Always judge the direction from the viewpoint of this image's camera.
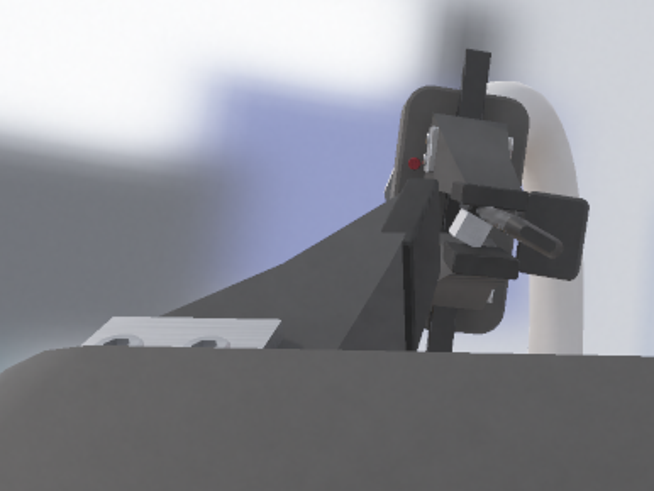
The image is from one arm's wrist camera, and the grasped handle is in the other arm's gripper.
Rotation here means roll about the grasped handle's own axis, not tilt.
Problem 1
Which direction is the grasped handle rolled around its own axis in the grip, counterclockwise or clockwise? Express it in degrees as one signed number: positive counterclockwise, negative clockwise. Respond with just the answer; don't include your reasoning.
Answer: -23

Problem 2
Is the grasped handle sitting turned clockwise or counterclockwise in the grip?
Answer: Clockwise
